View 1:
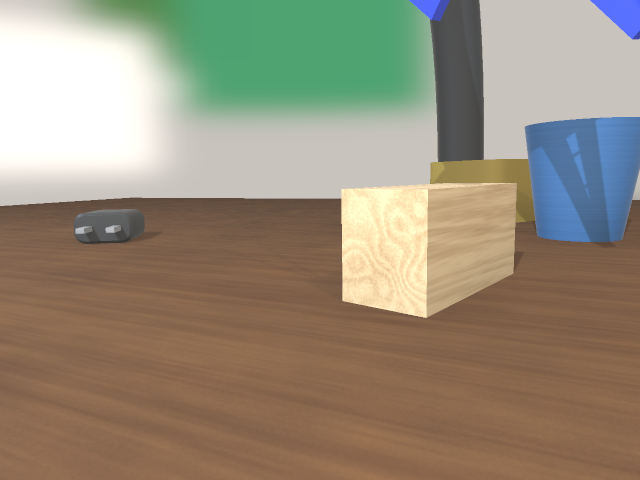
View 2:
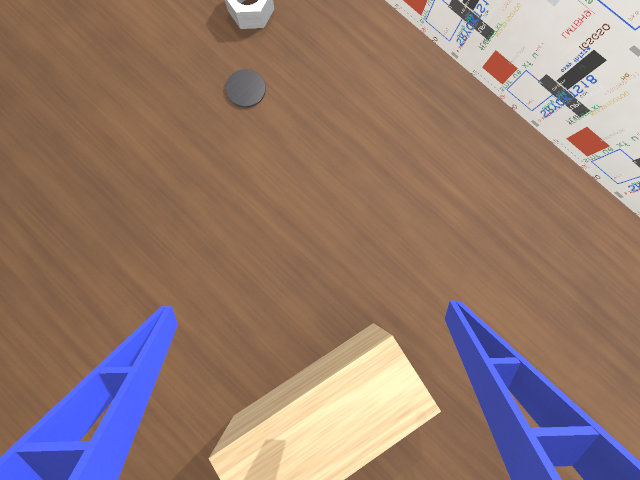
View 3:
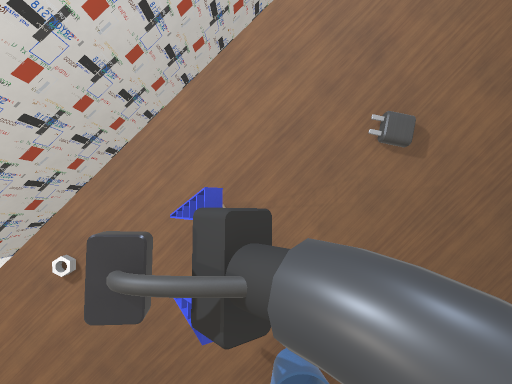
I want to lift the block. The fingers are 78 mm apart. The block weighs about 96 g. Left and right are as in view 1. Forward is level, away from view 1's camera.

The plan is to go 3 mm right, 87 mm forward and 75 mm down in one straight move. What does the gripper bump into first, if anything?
The block
